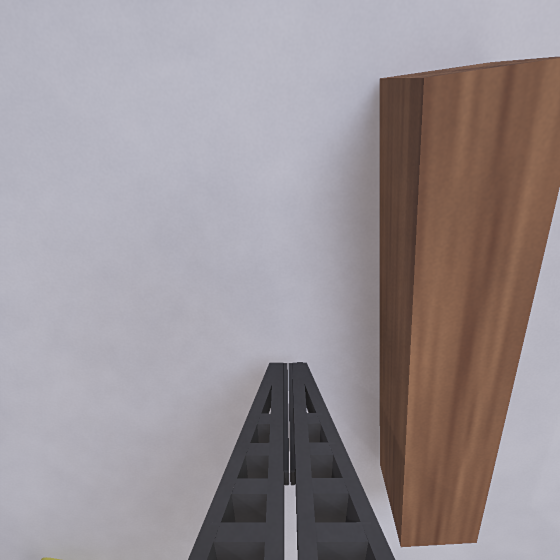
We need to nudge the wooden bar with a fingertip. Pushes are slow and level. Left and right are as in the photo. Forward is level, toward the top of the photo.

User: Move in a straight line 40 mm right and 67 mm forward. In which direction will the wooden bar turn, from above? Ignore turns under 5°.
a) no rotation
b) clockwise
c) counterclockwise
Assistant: b
